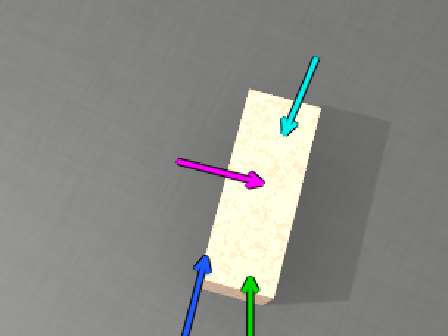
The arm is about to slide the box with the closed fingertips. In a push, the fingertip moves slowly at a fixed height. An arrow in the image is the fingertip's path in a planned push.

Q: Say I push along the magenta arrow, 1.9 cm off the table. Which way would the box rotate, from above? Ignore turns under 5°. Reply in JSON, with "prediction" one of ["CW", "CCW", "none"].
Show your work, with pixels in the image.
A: The push goes from (178, 161) to (261, 182).
In the image, it goes mostly right.
The center of mass is at (256, 201).
The push's line passes above the center of mass.
Pushing right, above the center of mass, turns it clockwise.
Answer: {"prediction": "CW"}
